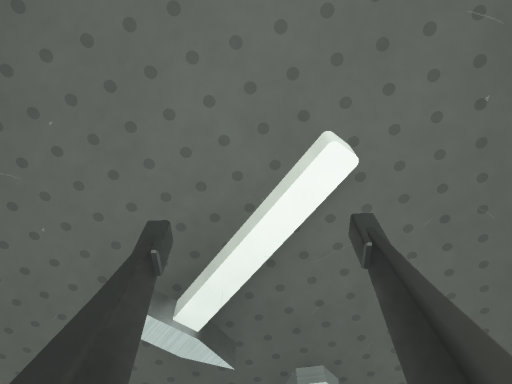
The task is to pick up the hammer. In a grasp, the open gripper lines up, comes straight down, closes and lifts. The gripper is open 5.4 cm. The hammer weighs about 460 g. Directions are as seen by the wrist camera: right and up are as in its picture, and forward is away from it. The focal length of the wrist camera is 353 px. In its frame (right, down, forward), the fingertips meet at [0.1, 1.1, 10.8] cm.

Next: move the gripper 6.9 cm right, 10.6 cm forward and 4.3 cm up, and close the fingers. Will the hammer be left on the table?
Yes.

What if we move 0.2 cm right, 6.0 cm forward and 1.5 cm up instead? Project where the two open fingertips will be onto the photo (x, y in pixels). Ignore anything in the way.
[205, 186] and [319, 182]

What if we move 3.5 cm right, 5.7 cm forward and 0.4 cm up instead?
[275, 209] and [391, 205]

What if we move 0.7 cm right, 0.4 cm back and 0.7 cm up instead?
[194, 210] and [378, 204]

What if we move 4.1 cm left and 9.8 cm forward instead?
[141, 212] and [234, 209]

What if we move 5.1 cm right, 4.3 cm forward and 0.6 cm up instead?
[315, 206] and [441, 201]
